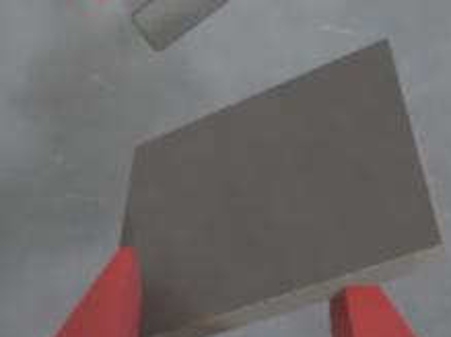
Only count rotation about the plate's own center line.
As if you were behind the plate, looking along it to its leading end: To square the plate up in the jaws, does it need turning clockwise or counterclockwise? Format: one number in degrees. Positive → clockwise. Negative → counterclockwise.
29
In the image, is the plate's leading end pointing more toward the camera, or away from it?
away
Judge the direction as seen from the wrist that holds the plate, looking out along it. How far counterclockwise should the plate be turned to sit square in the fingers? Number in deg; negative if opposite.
-29
